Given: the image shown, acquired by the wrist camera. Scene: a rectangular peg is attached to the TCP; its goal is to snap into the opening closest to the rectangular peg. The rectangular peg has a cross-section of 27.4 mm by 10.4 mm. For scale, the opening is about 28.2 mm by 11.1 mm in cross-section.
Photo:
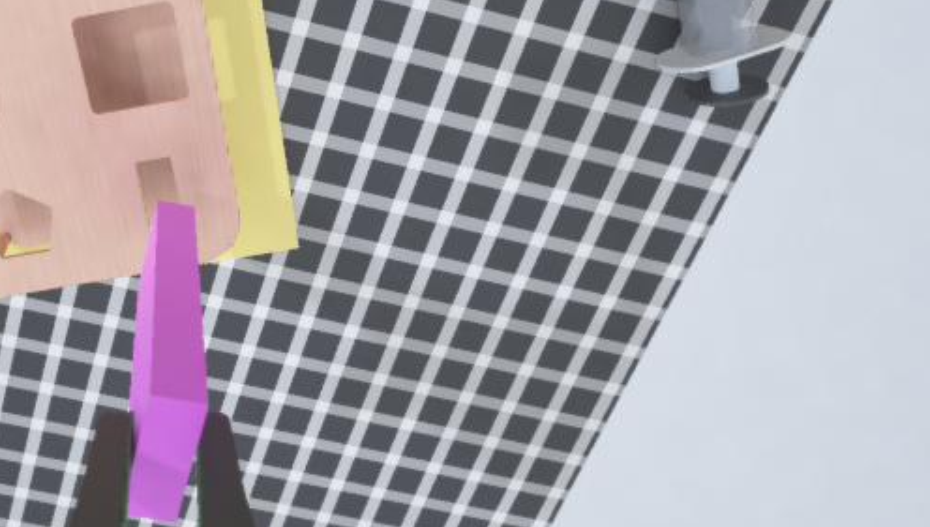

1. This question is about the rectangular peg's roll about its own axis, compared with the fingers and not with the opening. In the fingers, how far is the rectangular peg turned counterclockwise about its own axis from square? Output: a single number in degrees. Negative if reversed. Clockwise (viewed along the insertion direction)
-12
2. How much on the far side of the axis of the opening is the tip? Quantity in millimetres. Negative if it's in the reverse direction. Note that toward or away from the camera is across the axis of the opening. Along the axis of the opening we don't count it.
3.9
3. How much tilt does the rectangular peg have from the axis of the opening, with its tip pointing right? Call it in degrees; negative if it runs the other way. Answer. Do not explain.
0
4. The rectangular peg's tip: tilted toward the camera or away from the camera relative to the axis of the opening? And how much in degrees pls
toward, 1°
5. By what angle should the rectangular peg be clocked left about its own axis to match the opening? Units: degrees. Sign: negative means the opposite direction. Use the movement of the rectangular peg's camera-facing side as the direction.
23
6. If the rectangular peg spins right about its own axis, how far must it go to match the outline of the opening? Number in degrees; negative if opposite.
-23
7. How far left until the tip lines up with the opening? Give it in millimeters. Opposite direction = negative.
1.8
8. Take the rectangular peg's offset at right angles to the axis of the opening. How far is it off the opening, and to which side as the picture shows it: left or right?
1.8 mm to the right
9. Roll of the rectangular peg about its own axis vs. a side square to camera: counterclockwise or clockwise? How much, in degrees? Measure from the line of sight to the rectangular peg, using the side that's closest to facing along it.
clockwise, 11°
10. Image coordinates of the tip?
[166, 246]
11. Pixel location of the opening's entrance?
[161, 200]
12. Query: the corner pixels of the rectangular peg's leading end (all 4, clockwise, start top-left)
[157, 199], [194, 206], [173, 290], [138, 284]
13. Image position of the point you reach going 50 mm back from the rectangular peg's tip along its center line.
[164, 366]
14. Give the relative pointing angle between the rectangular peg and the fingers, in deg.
1°
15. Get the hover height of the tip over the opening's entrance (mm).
21.2 mm
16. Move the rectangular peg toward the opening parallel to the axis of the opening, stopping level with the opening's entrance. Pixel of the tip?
[166, 212]
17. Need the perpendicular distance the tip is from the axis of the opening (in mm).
4.2 mm
